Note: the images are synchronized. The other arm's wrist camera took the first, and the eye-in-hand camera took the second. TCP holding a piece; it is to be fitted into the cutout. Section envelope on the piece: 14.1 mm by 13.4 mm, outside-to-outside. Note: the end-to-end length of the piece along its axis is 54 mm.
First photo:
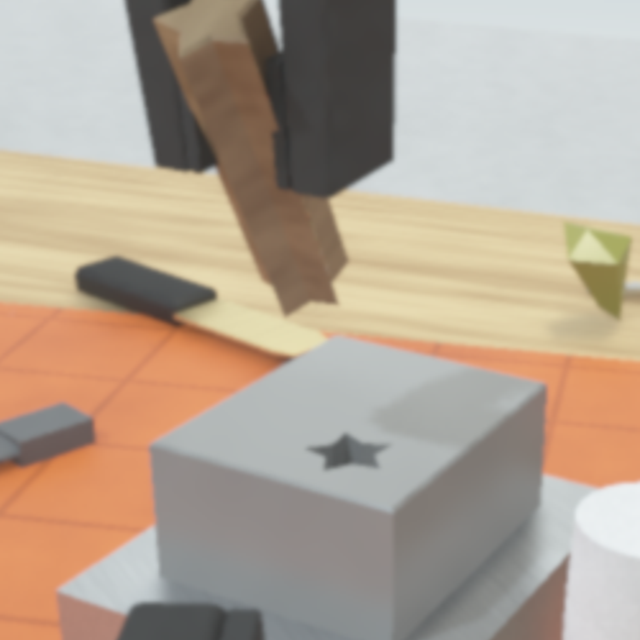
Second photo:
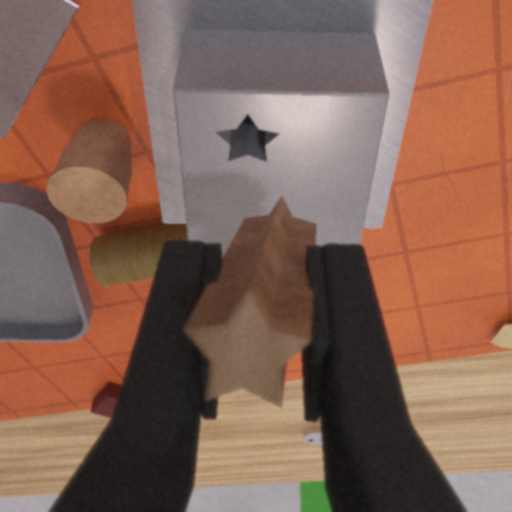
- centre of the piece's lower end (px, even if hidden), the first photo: (308, 284)
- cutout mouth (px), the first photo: (349, 452)
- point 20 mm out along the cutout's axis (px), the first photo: (348, 339)
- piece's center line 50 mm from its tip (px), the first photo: (216, 38)
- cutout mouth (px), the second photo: (247, 140)
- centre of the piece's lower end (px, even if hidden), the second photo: (279, 231)
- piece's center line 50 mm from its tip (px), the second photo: (248, 342)
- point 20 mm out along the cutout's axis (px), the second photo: (244, 202)
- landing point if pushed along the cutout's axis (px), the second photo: (279, 141)
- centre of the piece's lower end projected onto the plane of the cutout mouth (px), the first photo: (311, 443)
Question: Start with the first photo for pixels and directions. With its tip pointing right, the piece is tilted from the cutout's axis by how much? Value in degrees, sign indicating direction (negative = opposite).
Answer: +12
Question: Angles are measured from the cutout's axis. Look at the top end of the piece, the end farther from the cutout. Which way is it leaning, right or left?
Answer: Left
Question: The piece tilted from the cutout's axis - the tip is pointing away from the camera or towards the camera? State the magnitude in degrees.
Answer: away, 31 deg
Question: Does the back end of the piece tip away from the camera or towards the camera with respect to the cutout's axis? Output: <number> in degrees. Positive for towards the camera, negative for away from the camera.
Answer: +31
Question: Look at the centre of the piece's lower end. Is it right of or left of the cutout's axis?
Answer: left
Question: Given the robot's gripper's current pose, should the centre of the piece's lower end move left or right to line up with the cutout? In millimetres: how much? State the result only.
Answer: right, 6.1 mm
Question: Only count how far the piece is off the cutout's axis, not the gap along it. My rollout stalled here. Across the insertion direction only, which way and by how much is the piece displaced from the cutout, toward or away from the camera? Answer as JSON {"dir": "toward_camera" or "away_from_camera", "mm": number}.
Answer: {"dir": "away_from_camera", "mm": 3.8}
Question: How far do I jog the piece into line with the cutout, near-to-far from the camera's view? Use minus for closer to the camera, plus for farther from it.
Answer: -3.8 mm
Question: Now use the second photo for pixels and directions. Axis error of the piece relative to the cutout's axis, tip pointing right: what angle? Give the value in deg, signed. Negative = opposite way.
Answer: +5
